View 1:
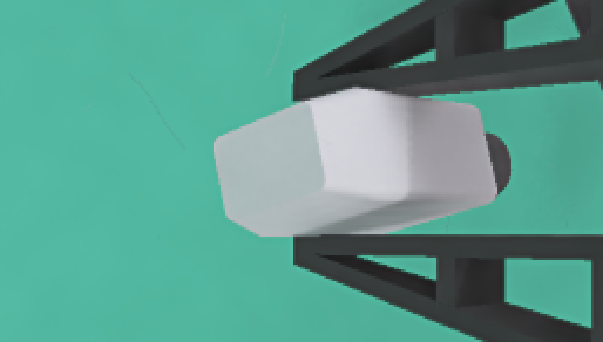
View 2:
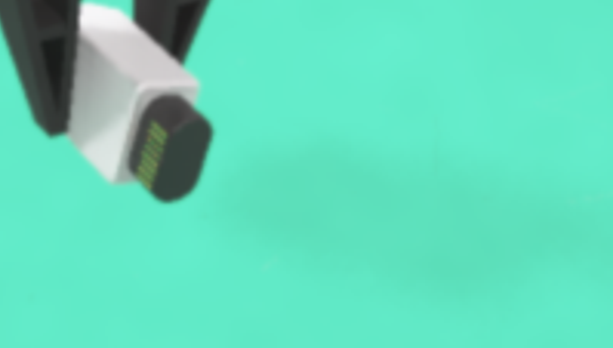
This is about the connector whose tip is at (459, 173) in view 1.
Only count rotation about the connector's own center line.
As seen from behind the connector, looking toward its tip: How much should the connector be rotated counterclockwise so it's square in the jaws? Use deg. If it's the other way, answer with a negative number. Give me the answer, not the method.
-14
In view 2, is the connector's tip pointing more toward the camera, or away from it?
Toward
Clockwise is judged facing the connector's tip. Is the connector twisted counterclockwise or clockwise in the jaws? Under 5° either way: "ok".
Clockwise
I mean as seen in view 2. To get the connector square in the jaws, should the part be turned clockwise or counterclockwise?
Counterclockwise
